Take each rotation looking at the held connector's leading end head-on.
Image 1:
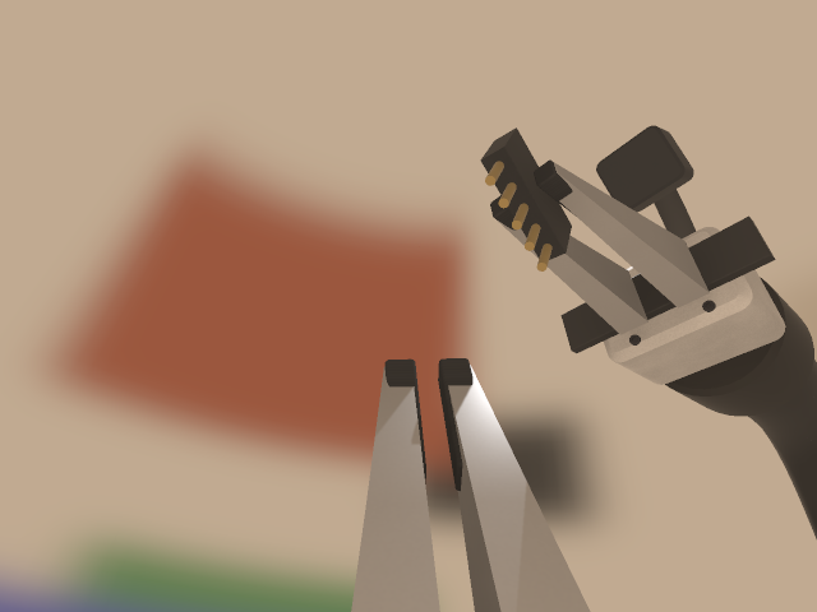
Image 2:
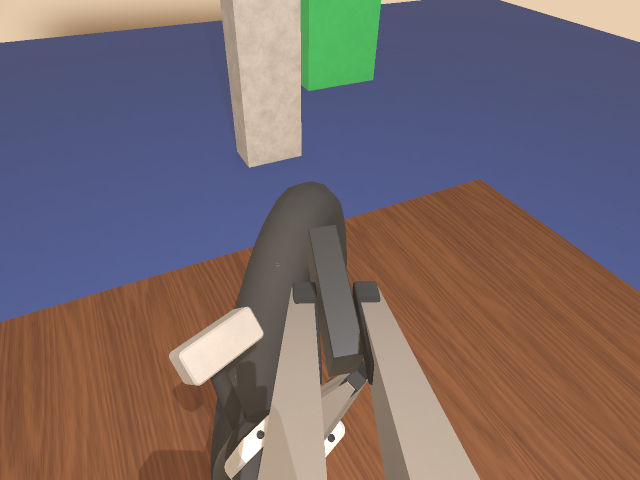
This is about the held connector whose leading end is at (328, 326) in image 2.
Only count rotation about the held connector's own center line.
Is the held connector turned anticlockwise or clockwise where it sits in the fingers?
clockwise
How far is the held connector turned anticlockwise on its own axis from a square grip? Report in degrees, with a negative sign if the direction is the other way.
-8
